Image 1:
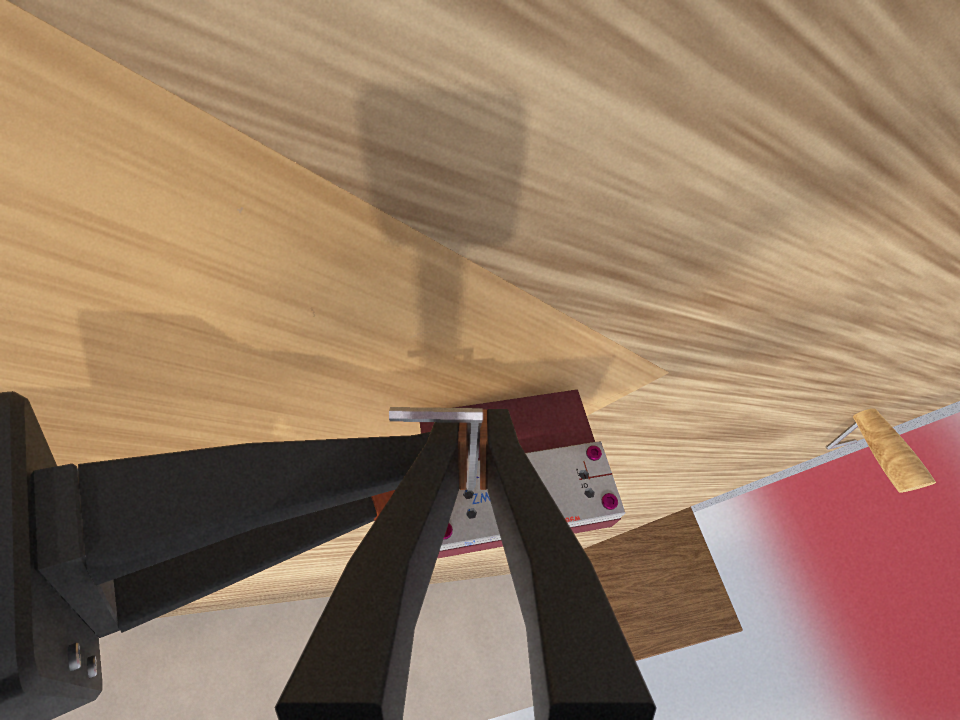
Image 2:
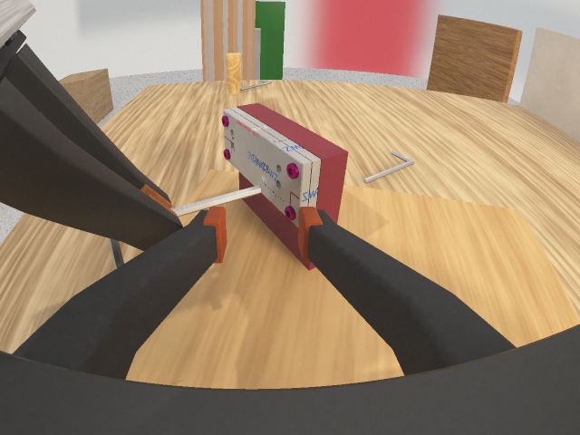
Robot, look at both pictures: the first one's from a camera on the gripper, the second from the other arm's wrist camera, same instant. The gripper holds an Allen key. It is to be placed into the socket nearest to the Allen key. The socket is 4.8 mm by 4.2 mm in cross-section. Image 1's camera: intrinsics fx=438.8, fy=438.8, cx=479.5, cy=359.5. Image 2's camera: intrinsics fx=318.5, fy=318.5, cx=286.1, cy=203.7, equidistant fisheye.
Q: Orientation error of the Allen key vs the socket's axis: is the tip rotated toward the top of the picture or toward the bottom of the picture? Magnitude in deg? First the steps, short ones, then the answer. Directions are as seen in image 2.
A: Tip at [259, 189]
30 mm back along its center line: [197, 206]
If it were straight, that would be at [197, 208]
The difference has a component of 1.6 px toward the top of the picture
At about 2.37 px/mm, that's 1.6 / 2.37 = 0.7 mm
Its back end leans asin(0.7 / 30) = 1° that way, so its tip points toward the bottom of the picture
Answer: Down, 1°
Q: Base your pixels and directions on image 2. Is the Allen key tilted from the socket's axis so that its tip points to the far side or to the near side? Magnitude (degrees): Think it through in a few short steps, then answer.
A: Tip at [259, 189]
30 mm back along its center line: [197, 206]
If it were straight, that would be at [197, 208]
The difference has a component of 0.2 px to the far side
At about 0.5 px/mm, that's 0.2 / 0.5 = 0.4 mm
Its back end leans asin(0.4 / 30) = 1° that way, so its tip points to the near side
Answer: Near side, 1°
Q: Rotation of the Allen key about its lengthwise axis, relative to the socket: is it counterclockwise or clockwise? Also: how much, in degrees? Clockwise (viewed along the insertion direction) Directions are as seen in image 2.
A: Clockwise, 10°
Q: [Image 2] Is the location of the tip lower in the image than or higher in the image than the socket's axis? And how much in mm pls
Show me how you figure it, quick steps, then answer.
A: Tip at [259, 189], socket at [278, 184]
Gap along the axis ≈ 9.4 mm
Pushed straight in, it lands at [277, 184]
Its miss has a component of 0.8 px toward the top of the picture
Scale that way ≈ 2.14 px/mm
Offset = 0.8 / 2.14 = 0.4 mm
Answer: Higher, 0.4 mm
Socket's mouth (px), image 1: [468, 493]
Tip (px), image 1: [470, 486]
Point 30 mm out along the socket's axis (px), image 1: [467, 470]
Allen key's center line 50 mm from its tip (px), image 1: [473, 439]
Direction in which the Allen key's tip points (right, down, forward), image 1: [-0.04, 0.54, 0.84]
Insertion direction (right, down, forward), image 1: [-0.01, 0.54, 0.84]
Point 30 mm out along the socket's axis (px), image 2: [219, 202]
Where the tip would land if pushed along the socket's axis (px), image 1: [470, 493]
